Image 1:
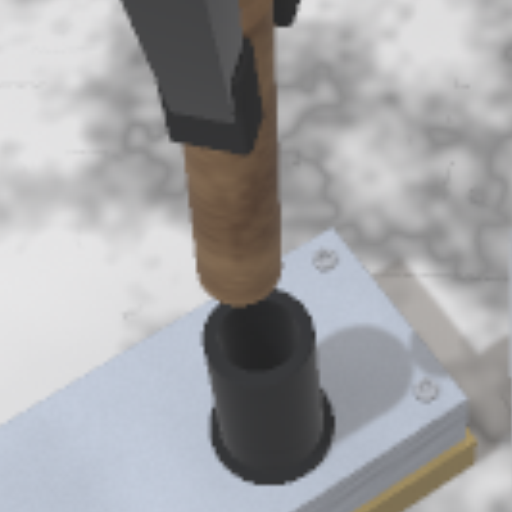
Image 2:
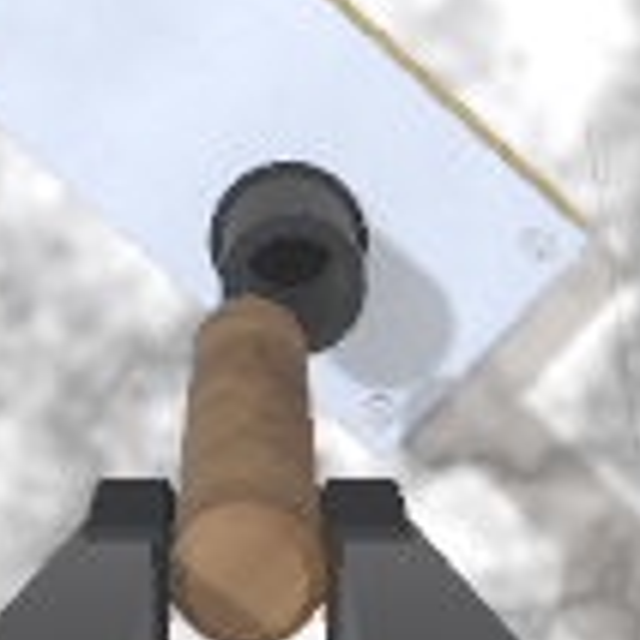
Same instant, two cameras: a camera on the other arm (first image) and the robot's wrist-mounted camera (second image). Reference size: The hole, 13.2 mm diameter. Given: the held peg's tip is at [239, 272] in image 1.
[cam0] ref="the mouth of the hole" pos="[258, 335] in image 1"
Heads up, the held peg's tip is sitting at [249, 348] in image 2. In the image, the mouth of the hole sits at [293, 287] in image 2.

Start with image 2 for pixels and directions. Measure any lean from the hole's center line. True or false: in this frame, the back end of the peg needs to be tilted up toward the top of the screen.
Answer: True
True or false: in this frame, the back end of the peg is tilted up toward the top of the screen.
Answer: False
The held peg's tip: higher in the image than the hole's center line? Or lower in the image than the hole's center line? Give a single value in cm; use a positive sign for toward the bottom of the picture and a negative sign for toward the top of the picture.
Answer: 0.1
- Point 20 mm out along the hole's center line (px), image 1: [249, 276]
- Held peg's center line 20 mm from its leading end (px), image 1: [234, 205]
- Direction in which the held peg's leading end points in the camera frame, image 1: [-0.07, 0.47, 0.88]
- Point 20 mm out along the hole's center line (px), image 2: [297, 319]
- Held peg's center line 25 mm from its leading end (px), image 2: [248, 412]
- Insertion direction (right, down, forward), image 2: [0.00, -0.25, 0.97]
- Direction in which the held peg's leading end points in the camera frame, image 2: [0.00, -0.29, 0.96]
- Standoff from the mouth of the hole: 3.2 cm
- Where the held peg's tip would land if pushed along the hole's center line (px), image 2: [248, 293]
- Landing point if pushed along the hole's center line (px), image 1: [254, 366]
